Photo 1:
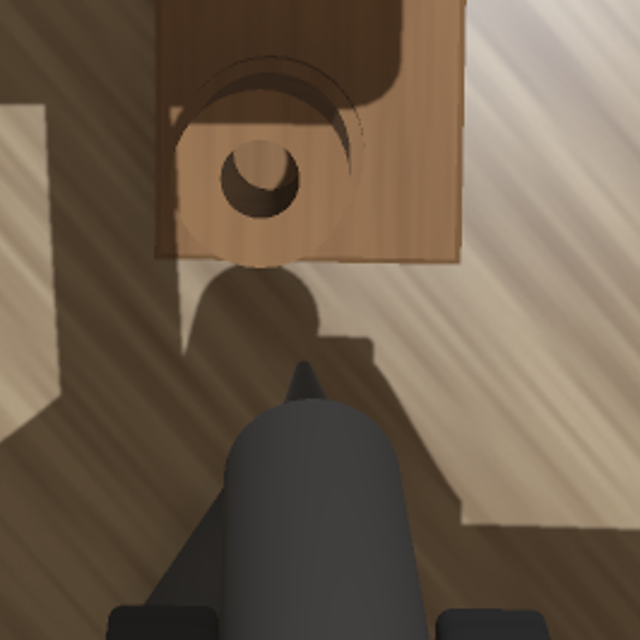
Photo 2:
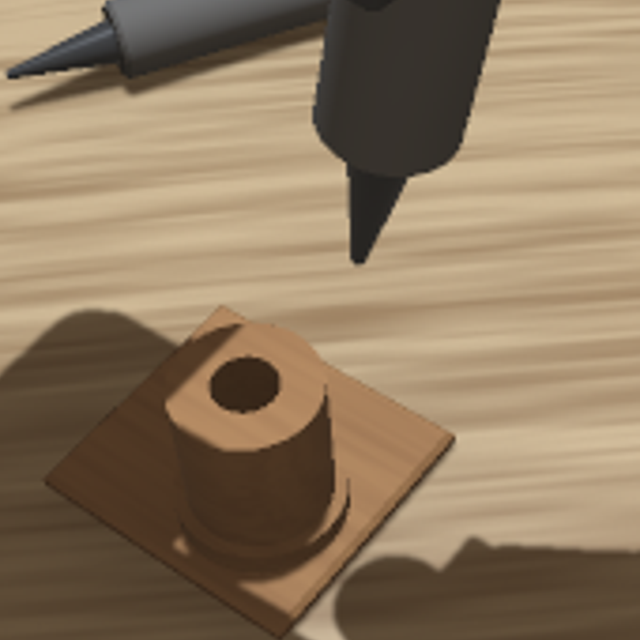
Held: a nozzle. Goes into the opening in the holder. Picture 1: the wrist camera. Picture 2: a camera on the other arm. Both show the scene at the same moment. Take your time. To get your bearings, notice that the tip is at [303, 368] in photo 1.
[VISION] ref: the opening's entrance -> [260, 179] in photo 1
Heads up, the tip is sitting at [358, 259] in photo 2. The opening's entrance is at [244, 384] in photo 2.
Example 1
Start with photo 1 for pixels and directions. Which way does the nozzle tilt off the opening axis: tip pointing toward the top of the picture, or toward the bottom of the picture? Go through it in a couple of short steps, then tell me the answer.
Tip at [303, 368]
30 mm back along its center line: [314, 513]
If it were straight, that would be at [293, 458]
The difference has a component of 56.1 px toward the bottom of the picture
At about 10.6 px/mm, that's 56.1 / 10.6 = 5.3 mm
Its rear end leans asin(5.3 / 30) = 10° that way, so its tip points toward the top of the picture
=> up
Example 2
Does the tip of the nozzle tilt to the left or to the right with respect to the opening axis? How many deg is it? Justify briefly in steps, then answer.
Tip at [303, 368]
30 mm back along its center line: [314, 513]
If it were straight, that would be at [293, 458]
The difference has a component of 20.7 px to the right
At about 10.85 px/mm, that's 20.7 / 10.85 = 1.9 mm
Its rear end leans asin(1.9 / 30) = 4° that way, so its tip points to the left
=> left, 4°
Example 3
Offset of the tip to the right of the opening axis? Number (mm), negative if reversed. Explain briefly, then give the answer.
Tip at [303, 368], opening at [260, 179]
Gap along the axis ≈ 29.1 mm
Pushed straight in, it lands at [310, 306]
Its miss has a component of 50.9 px to the right
Scale that way ≈ 7.81 px/mm
Offset = 50.9 / 7.81 = 6.5 mm
=> 6.5
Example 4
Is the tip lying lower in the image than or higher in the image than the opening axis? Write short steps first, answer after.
Tip at [303, 368], opening at [260, 179]
Gap along the axis ≈ 29.1 mm
Pushed straight in, it lands at [310, 306]
Its miss has a component of 126.5 px toward the bottom of the picture
Scale that way ≈ 7.74 px/mm
Offset = 126.5 / 7.74 = 16.3 mm
=> lower
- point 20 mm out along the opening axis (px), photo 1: [250, 206]
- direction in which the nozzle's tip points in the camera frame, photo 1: [-0.01, -0.26, 0.96]
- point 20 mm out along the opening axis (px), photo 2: [229, 287]
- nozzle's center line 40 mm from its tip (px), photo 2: [412, 11]
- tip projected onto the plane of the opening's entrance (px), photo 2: [367, 406]
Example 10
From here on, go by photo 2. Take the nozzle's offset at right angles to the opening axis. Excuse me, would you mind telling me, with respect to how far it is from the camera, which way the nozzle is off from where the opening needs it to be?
Too near the camera
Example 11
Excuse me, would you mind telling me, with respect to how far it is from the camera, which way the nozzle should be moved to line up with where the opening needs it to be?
Farther from the camera
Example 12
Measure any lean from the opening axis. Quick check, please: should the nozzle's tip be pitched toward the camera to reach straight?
Yes
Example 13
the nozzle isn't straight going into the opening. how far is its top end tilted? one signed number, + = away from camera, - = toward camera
-4°
